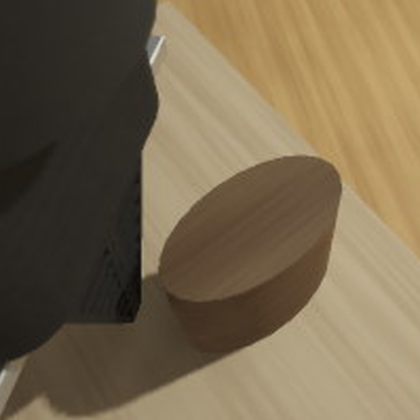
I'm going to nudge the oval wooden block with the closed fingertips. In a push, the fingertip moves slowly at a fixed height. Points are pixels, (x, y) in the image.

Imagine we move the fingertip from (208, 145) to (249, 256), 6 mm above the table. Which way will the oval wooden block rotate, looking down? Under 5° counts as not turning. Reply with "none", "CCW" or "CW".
none
